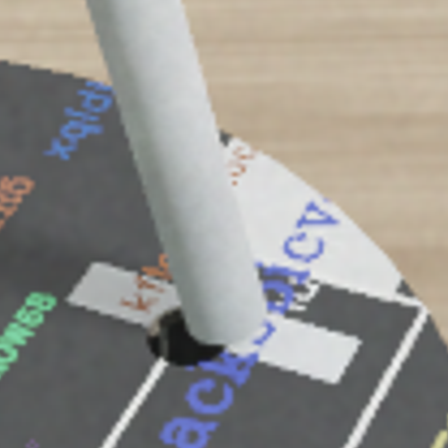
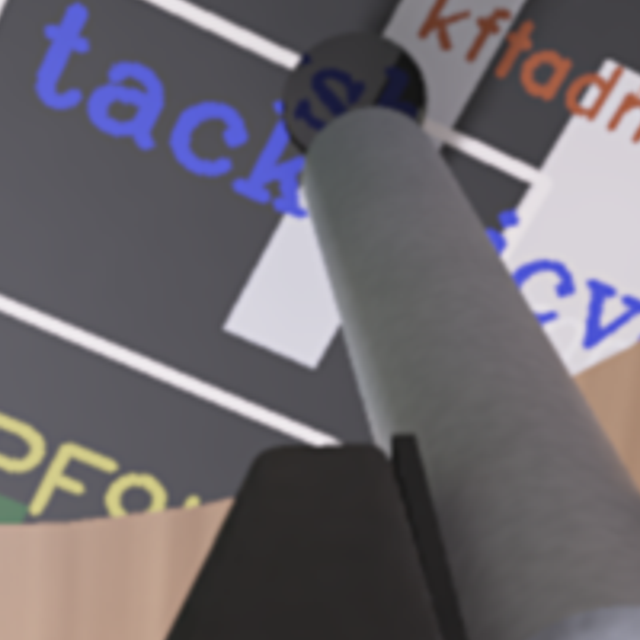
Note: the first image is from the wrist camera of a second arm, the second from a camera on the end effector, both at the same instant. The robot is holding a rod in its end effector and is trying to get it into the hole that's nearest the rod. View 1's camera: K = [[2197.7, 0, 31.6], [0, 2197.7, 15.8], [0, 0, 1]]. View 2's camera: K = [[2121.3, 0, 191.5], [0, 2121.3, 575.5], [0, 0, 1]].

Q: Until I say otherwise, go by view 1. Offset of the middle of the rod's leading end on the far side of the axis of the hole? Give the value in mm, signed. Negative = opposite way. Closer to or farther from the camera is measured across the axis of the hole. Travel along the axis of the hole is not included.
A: 1

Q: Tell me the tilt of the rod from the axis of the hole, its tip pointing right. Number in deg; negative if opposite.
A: 8.3

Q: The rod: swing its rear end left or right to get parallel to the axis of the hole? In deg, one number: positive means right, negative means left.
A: 8.3
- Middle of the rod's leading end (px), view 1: (226, 314)
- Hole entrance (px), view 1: (188, 334)
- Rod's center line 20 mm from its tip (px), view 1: (185, 177)
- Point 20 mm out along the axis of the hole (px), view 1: (174, 194)
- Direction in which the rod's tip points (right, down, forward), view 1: [0.26, 0.77, 0.58]
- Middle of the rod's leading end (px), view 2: (371, 177)
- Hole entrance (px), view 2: (354, 104)
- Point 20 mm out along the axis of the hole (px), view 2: (389, 227)
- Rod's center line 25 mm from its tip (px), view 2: (418, 285)
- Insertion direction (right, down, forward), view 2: [-0.03, -0.52, 0.85]
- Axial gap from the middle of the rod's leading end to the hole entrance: 2 mm
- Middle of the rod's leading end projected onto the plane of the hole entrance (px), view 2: (368, 168)
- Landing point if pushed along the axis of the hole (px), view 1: (227, 325)
